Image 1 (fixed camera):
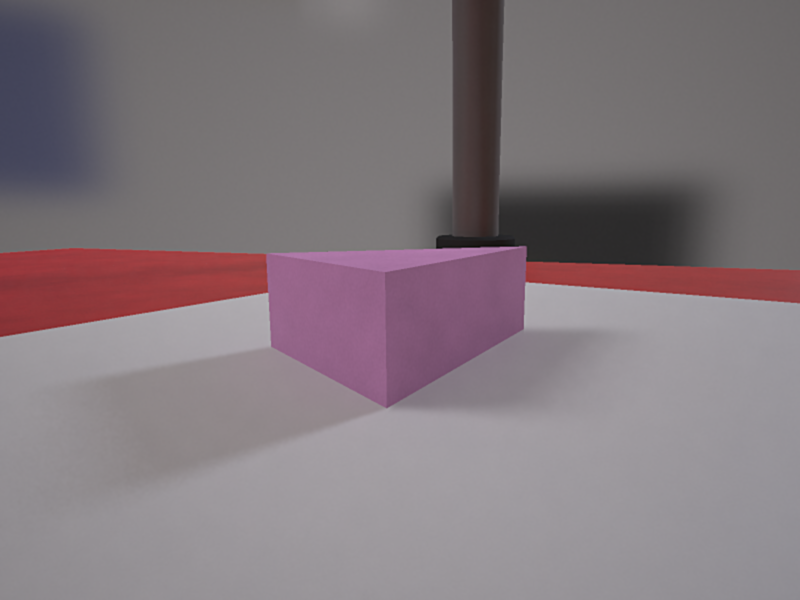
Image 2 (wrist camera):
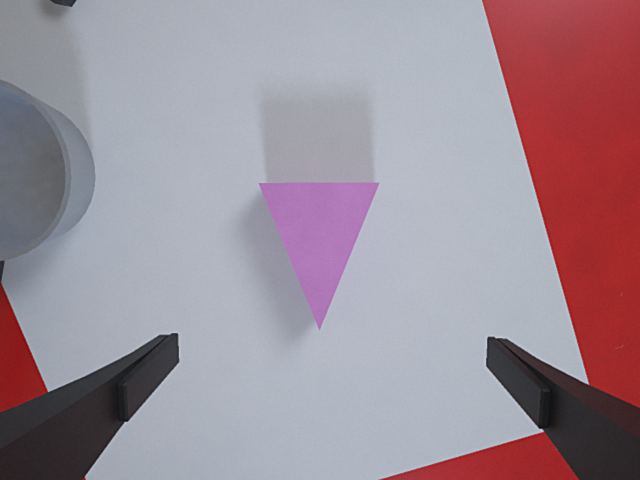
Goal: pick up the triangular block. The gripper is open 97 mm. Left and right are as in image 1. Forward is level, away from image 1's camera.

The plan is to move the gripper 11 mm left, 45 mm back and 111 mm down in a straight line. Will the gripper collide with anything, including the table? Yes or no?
No
